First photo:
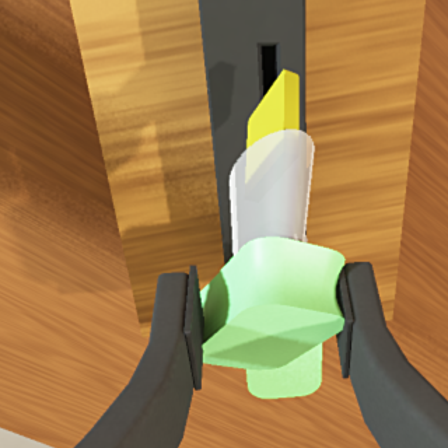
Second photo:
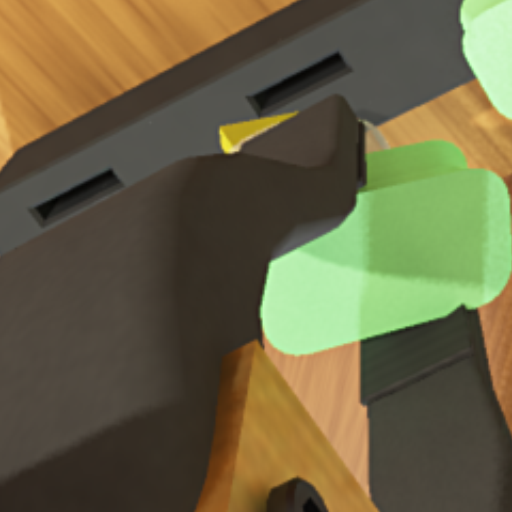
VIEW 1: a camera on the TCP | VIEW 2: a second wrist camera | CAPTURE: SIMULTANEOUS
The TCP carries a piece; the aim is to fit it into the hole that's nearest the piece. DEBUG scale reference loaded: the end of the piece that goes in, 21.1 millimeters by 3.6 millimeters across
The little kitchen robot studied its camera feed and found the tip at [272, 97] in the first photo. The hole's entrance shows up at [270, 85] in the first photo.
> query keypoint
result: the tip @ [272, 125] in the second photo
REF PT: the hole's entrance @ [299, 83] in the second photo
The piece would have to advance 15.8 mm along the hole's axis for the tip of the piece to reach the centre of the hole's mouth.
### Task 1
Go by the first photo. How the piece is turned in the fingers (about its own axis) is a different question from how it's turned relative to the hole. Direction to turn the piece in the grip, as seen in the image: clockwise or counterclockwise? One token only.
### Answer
counterclockwise

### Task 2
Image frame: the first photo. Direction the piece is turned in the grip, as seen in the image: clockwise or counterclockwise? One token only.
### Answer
clockwise

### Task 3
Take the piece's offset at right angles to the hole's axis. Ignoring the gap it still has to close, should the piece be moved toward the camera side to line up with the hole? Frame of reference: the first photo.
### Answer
No

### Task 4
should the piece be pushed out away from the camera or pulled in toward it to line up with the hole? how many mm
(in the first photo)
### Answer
pushed out away from the camera, 3.5 mm

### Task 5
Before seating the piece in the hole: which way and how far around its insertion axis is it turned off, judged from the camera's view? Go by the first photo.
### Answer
clockwise 27°

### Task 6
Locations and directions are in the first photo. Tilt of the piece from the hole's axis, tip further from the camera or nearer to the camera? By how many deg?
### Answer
25° nearer

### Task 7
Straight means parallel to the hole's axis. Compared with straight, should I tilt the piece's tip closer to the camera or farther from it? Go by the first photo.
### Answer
Farther from the camera.

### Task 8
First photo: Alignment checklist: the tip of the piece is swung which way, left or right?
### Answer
right

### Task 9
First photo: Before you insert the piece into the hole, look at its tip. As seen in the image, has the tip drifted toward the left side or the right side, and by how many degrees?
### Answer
The right side, 5 degrees
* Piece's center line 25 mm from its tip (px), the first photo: [270, 182]
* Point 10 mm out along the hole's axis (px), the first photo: [271, 101]
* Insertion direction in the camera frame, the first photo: [-0.12, -0.57, 0.81]
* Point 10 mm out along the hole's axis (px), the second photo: [292, 104]
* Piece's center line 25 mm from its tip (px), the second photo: [310, 167]
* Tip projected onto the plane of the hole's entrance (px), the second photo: [284, 90]
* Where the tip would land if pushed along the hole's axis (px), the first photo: [270, 73]

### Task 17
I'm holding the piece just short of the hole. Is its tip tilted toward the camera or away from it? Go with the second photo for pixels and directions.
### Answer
Away from the camera.
